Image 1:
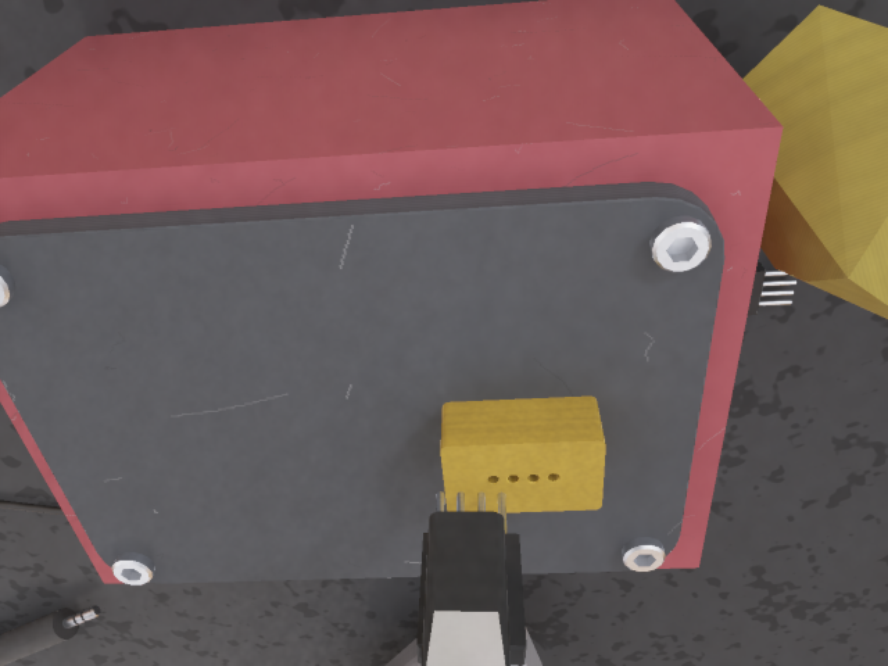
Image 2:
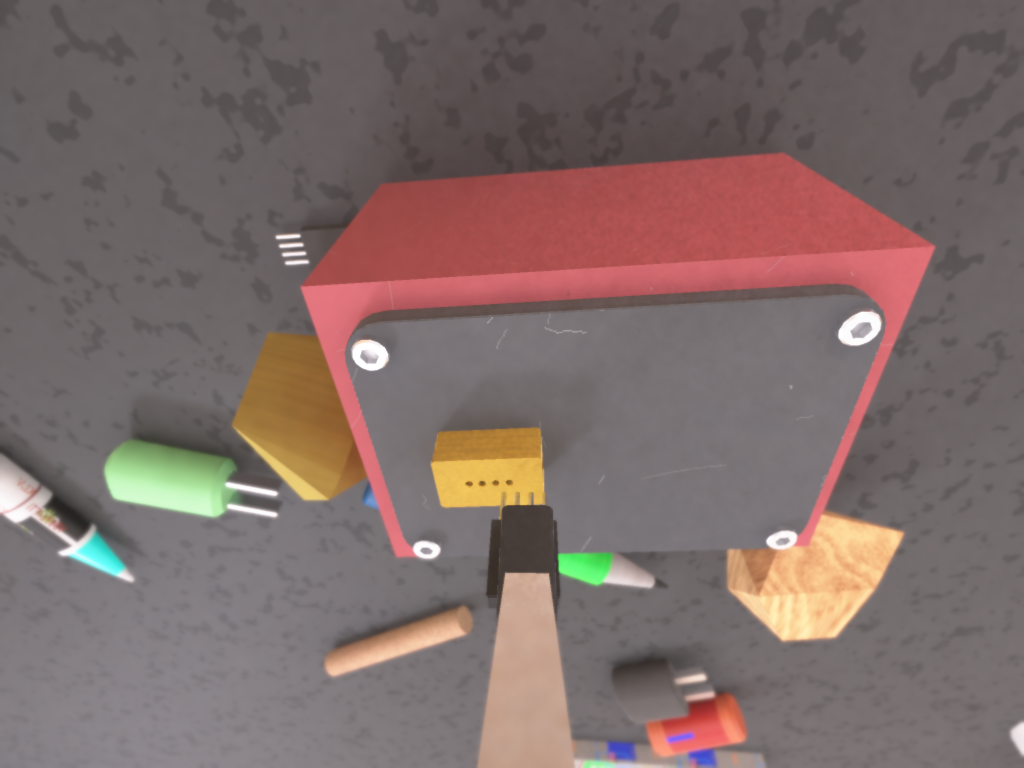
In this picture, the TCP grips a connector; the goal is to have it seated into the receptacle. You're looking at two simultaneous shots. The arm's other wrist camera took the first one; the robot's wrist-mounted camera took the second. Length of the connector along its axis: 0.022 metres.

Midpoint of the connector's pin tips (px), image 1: (471, 494)
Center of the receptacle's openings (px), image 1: (523, 479)
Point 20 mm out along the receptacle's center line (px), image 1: (533, 620)
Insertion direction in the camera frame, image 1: [0.03, -0.60, 0.80]
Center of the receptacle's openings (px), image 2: (489, 483)
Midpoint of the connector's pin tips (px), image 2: (524, 493)
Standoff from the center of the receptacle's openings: 2.5 mm
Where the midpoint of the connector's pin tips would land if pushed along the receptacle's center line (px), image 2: (524, 483)
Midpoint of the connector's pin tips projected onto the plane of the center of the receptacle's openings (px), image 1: (471, 479)
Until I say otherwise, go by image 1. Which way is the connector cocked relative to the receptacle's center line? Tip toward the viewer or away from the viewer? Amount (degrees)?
0°
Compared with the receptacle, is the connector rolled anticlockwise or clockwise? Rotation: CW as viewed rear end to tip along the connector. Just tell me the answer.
Clockwise
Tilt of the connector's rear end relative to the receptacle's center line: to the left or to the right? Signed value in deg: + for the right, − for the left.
0
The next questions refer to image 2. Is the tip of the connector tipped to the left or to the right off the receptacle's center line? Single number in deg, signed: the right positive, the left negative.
0
